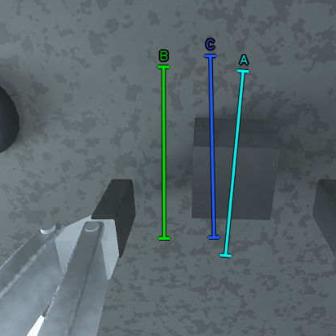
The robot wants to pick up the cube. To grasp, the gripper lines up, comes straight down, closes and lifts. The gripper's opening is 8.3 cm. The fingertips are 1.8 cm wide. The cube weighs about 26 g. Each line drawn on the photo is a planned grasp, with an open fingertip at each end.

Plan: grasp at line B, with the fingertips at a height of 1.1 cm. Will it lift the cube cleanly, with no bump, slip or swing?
No.
